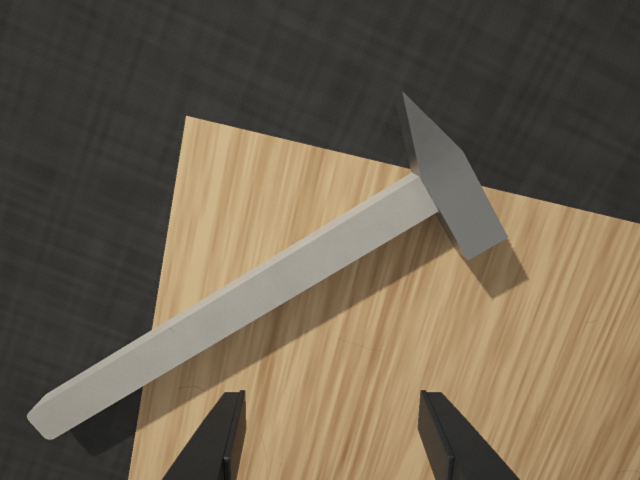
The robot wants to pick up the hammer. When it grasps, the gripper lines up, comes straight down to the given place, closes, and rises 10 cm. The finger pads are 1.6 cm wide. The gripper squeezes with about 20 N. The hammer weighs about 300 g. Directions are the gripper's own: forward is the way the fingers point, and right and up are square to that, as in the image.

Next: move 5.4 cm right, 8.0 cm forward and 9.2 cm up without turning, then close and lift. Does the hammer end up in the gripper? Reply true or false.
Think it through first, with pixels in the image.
Open fingertips: (374, 142) and (504, 143)
Their height above the table: 0.8 cm
Way in: clear.
The fingers overlap it by 1.4 cm from their tips.
Width at the pads: 2.7 cm
Once gripped, the pads press on it about 15° from head-on.
Weight: about 300 g
Center of mass: (411, 206), 3.2 cm horizontally from the middle of where it's gripped
The pads can hold that.
Answer: true

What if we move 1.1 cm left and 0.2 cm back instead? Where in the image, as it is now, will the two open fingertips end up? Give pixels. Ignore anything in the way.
(214, 413) and (390, 413)

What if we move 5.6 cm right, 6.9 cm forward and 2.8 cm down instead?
(371, 376) and (490, 376)

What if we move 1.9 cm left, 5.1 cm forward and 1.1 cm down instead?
(220, 364) and (353, 364)

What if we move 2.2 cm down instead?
(247, 459) and (414, 458)

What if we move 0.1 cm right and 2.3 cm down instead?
(251, 463) and (418, 462)

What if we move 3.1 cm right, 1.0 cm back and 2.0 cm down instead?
(332, 474) and (507, 473)

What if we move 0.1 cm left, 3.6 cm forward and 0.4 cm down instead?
(254, 368) and (397, 368)
